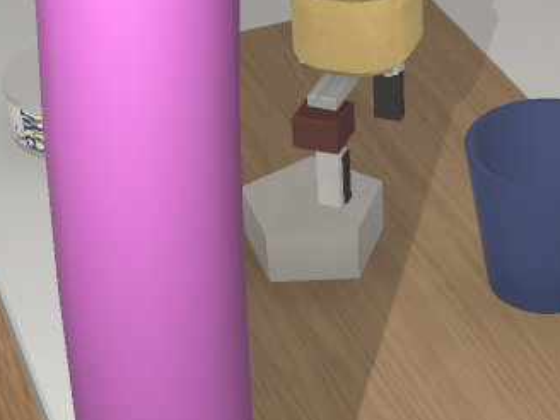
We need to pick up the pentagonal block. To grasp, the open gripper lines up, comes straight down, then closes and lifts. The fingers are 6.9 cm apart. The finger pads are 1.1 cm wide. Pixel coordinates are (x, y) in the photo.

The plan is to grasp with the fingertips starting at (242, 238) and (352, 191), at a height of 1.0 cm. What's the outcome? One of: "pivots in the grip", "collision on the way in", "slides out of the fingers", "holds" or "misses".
holds
